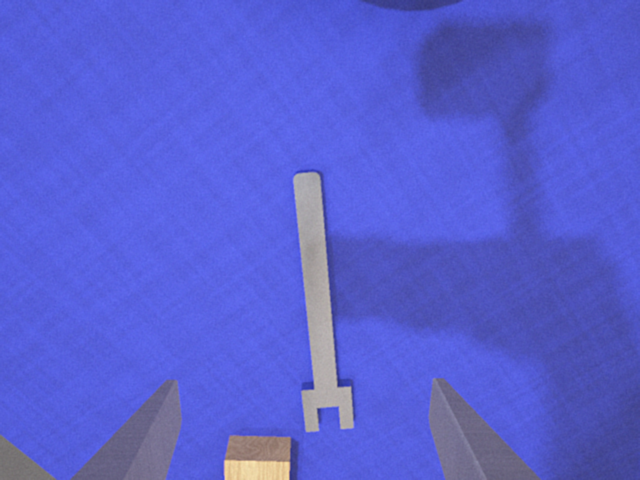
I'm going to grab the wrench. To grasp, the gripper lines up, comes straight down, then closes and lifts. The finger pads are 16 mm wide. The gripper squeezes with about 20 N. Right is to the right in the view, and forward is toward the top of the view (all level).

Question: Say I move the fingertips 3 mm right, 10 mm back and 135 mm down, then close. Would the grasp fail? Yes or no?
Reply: No
